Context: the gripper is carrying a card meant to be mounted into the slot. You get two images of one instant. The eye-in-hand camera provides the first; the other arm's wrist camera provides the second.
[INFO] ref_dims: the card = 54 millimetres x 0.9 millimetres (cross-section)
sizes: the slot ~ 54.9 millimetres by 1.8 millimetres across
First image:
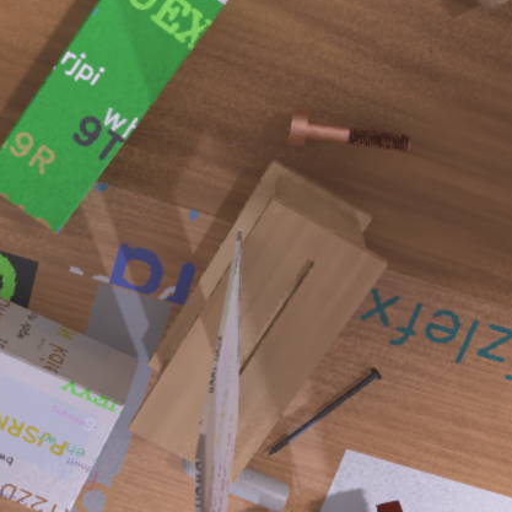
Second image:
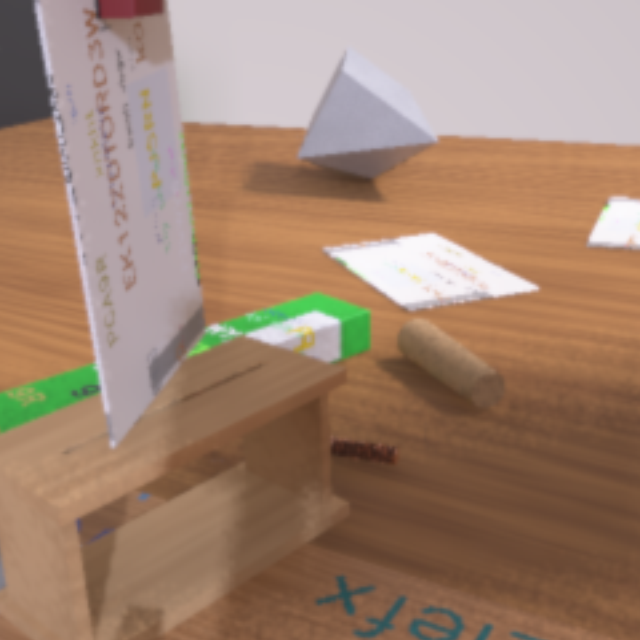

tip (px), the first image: (238, 327)
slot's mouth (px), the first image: (254, 346)
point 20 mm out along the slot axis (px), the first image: (252, 387)
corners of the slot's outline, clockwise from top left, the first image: (307, 261), (313, 264), (206, 424), (200, 421)
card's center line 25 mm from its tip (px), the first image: (230, 382)
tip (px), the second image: (164, 384)
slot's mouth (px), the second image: (173, 403)
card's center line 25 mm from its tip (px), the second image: (148, 275)
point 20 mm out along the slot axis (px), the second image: (165, 313)
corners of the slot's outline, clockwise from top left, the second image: (63, 449), (261, 362), (267, 364), (68, 452)
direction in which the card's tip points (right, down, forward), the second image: [0.10, 0.91, 0.41]
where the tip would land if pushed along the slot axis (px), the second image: (164, 389)
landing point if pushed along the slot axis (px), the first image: (238, 324)
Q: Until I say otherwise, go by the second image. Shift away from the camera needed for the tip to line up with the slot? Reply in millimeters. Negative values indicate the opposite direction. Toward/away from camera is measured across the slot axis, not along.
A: -7.2
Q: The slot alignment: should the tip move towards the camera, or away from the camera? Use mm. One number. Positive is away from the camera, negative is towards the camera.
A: -7.2
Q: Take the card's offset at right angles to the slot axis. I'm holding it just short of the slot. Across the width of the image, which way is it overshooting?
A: To the left.
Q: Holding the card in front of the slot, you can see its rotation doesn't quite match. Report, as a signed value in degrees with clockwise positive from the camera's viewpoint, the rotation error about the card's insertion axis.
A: -29 degrees
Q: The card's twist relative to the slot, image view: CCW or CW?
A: CCW
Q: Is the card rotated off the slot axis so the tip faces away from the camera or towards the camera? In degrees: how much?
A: 2° away
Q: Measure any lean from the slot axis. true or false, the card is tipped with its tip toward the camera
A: false
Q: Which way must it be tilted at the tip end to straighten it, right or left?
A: left
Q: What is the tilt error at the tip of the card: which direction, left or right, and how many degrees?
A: Right, 2°
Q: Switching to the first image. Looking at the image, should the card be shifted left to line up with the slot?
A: No
